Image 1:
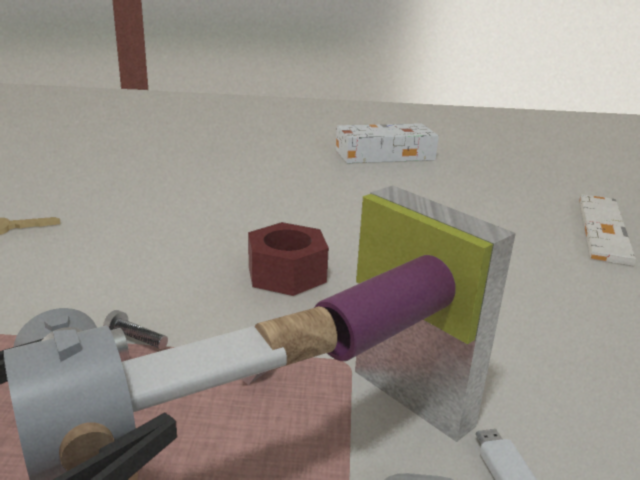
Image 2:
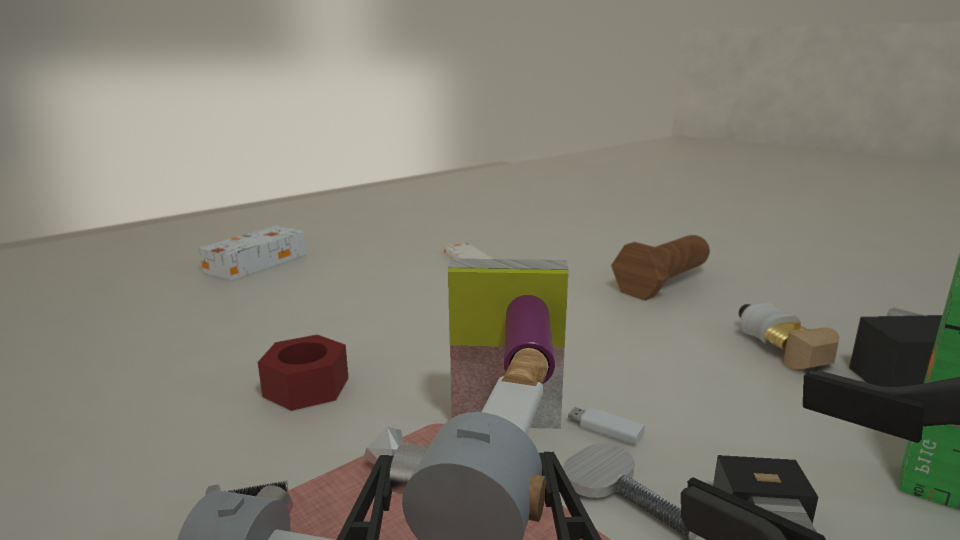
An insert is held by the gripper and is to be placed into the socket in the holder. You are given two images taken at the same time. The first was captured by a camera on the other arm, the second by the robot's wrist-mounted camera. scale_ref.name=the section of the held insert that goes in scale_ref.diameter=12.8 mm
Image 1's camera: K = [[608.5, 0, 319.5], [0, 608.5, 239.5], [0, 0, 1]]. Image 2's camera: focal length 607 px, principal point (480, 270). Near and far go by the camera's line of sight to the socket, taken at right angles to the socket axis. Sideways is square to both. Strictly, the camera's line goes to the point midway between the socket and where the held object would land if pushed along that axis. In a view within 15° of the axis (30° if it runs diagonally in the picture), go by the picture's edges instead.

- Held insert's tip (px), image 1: (325, 328)
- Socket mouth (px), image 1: (332, 331)
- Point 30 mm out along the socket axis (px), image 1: (245, 374)
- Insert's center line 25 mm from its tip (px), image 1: (241, 353)
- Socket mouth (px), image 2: (529, 365)
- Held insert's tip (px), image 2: (530, 363)
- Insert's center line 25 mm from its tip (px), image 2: (513, 401)
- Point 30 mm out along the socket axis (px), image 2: (531, 411)
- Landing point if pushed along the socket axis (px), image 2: (530, 359)
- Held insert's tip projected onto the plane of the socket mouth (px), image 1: (333, 324)
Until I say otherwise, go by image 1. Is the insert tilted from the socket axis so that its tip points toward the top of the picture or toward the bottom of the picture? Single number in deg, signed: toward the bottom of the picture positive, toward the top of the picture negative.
9
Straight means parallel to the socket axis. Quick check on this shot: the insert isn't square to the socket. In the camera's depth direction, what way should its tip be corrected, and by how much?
Away from the camera, 10°
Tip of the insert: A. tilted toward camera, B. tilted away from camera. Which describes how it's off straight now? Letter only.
A
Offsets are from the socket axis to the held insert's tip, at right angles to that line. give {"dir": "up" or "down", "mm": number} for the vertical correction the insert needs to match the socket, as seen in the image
{"dir": "down", "mm": 1}
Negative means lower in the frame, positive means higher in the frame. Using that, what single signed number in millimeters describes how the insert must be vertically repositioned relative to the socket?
-1 mm
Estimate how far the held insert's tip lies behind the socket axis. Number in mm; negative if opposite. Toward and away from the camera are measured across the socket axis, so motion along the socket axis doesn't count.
-2
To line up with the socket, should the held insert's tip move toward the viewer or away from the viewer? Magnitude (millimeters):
2 mm away
